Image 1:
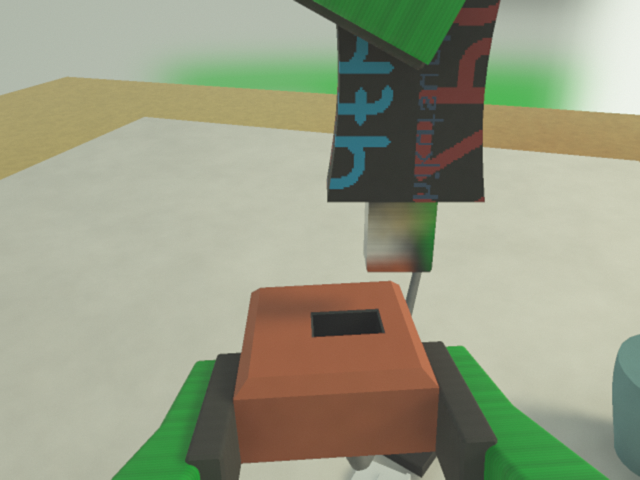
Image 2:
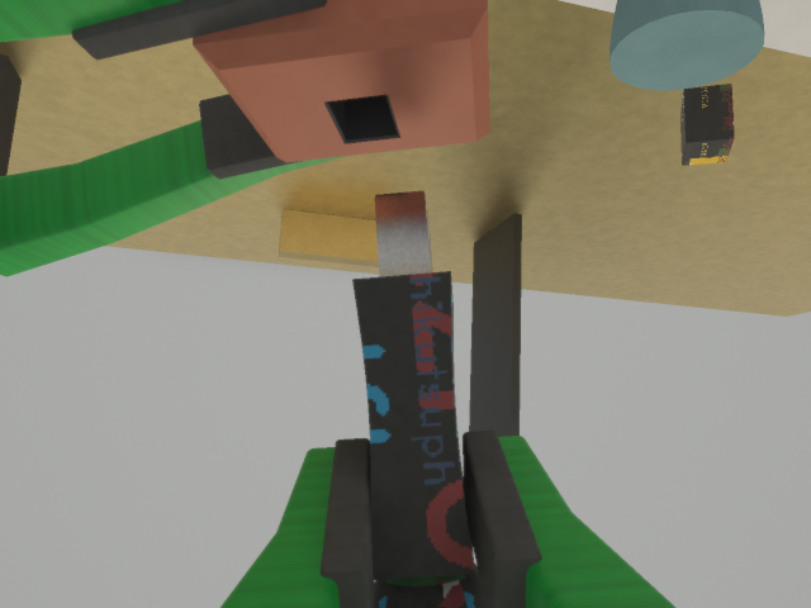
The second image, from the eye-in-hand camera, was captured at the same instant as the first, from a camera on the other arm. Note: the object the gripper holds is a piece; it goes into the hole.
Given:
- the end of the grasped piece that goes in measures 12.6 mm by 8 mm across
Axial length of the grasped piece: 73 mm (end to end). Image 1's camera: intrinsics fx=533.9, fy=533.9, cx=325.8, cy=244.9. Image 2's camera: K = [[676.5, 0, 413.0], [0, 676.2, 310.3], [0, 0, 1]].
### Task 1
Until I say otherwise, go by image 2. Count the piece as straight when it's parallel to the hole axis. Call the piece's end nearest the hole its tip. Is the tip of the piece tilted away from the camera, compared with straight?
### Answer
No
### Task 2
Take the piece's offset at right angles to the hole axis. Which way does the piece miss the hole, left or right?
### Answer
right
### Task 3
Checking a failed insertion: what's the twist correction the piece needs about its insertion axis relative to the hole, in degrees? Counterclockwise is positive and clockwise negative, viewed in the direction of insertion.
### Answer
2.5°
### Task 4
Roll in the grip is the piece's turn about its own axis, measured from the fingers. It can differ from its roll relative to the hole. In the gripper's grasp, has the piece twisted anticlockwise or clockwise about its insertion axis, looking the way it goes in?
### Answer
Anticlockwise
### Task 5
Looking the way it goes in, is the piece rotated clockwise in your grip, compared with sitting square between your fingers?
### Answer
No
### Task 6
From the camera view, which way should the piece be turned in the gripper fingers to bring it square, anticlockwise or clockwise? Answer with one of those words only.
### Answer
clockwise
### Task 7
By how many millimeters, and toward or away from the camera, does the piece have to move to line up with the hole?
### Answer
9.8 mm toward the camera.
